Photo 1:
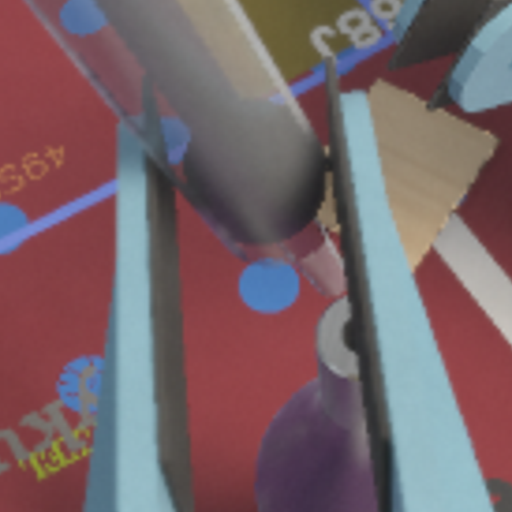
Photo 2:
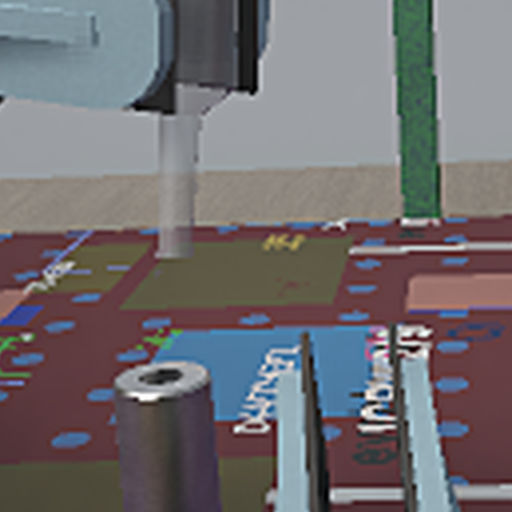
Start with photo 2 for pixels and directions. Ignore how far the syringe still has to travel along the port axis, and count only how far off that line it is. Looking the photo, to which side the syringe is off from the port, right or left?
Right
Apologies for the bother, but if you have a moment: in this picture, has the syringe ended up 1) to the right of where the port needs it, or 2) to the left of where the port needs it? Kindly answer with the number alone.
1
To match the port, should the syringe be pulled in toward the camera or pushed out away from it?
Pulled in
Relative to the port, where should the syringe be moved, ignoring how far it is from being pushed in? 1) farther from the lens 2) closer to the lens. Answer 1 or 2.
2
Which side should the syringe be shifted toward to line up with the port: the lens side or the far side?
the lens side
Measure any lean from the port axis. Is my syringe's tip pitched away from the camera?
No.
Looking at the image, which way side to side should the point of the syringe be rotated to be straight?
Right
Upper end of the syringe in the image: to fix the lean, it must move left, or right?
left
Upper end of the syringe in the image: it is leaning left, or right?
right
